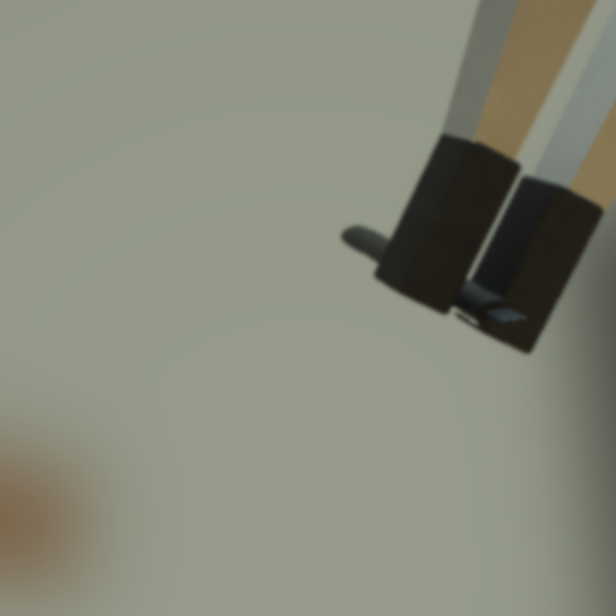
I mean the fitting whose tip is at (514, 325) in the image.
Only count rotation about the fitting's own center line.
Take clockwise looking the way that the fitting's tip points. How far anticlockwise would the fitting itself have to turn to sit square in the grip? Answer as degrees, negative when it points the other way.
30
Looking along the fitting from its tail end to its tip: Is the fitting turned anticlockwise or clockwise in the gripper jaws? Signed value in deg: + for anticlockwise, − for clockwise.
-30
